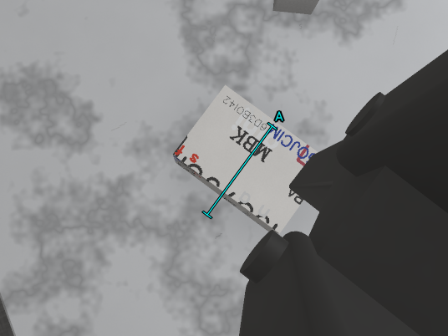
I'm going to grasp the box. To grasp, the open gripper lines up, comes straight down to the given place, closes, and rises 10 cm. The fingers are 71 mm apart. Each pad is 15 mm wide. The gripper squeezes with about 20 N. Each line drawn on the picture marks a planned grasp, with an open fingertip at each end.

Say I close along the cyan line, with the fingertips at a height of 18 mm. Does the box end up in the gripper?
Yes.
